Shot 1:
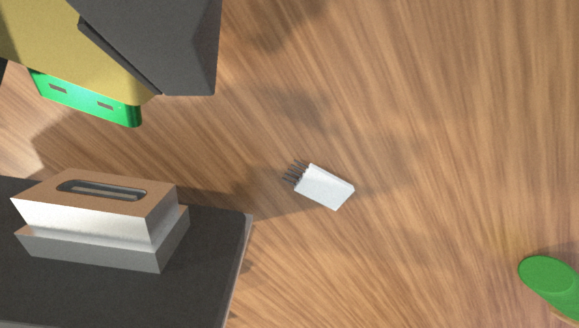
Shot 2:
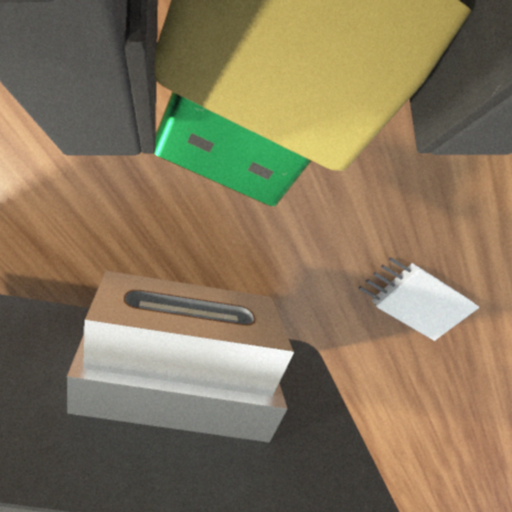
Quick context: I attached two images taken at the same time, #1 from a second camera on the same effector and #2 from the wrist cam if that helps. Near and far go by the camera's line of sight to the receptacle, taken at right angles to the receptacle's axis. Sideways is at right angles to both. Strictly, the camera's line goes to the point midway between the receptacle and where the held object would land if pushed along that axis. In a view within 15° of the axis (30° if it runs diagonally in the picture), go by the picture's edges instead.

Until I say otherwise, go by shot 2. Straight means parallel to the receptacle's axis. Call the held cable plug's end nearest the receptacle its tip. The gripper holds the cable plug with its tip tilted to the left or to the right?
The tip is tilted to the left.

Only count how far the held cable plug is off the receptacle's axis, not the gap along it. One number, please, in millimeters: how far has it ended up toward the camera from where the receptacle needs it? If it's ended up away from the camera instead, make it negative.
-4.9 mm

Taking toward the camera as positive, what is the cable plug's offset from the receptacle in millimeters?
-4.9 mm

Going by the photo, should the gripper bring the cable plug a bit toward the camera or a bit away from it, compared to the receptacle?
A bit toward the camera, 4.9 mm.

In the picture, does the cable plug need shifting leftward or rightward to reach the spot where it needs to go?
It needs shifting rightward.

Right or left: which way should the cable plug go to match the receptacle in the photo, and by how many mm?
Right, 0.7 mm

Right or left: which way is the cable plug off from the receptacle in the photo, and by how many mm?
Left, 0.7 mm

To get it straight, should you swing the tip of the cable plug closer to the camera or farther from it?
closer
